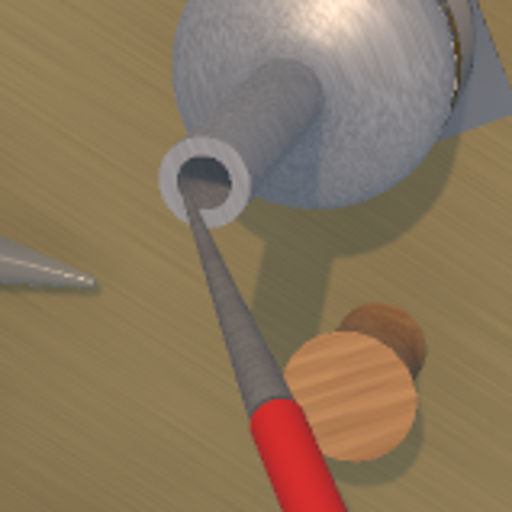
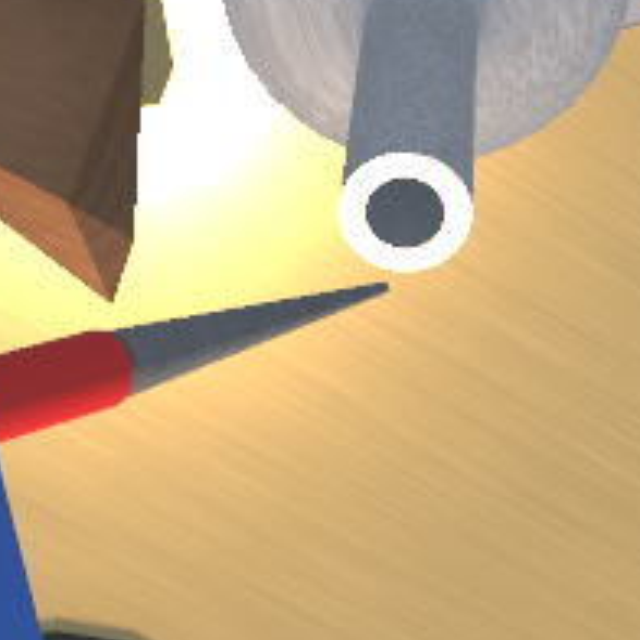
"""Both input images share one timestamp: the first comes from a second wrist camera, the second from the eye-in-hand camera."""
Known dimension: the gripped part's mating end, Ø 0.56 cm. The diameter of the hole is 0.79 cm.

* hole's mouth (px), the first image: [204, 182]
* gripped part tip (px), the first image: [187, 197]
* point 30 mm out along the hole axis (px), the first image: [131, 261]
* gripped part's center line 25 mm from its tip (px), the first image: [232, 311]
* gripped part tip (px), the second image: [383, 287]
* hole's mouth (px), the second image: [404, 213]
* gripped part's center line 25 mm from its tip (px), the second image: [240, 328]
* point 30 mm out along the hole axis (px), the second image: [391, 373]
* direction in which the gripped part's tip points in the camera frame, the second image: [0.51, -0.19, 0.84]
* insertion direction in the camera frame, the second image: [0.07, -0.55, 0.83]
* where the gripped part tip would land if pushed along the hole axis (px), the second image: [389, 228]
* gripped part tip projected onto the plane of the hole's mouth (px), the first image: [213, 169]
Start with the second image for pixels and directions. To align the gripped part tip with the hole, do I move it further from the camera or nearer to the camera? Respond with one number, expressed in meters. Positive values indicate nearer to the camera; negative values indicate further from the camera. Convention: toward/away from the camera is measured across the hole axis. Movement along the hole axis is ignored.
0.0019
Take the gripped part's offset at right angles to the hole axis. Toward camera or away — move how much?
1.9 mm toward the camera.
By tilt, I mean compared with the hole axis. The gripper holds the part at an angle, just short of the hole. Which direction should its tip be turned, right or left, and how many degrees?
Left, 28 degrees
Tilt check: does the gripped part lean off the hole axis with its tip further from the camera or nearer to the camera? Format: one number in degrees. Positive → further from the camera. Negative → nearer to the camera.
18
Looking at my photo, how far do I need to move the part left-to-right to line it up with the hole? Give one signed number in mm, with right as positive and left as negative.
+1.4 mm
